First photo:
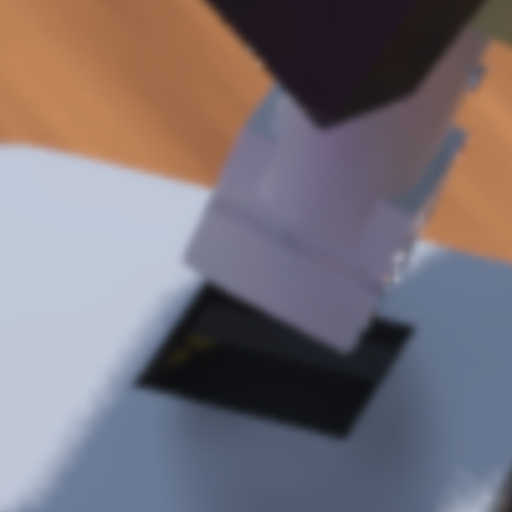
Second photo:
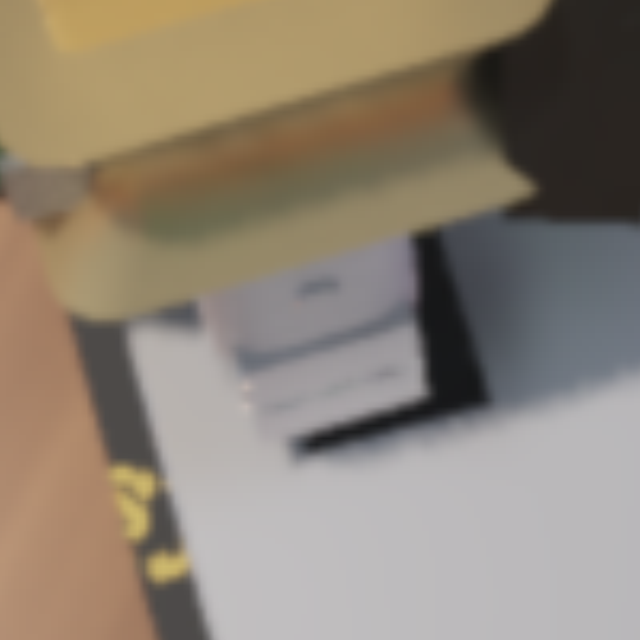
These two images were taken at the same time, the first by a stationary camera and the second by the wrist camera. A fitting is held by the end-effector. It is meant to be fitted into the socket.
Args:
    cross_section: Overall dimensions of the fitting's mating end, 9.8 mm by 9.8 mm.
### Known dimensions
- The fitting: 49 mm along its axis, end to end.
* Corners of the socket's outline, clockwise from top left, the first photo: (211, 277), (412, 327), (342, 437), (137, 385)
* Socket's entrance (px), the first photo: (275, 356)
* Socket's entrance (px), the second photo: (373, 338)
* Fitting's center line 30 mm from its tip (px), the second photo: (261, 58)
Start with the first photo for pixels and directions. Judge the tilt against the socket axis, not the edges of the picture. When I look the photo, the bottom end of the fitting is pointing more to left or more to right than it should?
left
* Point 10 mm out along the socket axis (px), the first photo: (289, 190)
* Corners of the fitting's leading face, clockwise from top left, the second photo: (221, 310), (372, 264), (420, 397), (264, 445)
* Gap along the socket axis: 3 mm
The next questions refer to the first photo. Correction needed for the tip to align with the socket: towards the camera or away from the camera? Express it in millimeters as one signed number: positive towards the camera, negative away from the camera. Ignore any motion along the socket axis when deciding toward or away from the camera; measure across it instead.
+4
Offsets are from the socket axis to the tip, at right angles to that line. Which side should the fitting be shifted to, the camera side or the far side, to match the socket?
The camera side, 4 mm.
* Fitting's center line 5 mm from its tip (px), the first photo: (327, 193)
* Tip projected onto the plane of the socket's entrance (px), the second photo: (317, 364)
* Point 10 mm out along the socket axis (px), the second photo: (386, 299)
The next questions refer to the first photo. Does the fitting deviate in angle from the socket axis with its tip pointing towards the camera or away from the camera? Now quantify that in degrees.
Away, 2°
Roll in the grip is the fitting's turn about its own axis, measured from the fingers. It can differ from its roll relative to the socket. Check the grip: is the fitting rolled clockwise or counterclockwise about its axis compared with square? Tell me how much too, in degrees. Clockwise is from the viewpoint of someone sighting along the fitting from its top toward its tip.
Counterclockwise, 22°
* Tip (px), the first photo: (292, 268)
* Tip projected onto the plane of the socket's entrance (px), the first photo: (288, 317)
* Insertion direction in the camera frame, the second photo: [-0.11, 0.25, 0.96]
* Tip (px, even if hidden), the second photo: (319, 353)
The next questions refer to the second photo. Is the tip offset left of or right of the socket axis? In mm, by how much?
Left, 3 mm
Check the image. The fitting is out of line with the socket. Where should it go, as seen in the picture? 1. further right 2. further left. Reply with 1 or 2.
1
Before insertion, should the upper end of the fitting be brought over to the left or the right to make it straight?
right
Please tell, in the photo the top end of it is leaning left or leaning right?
left
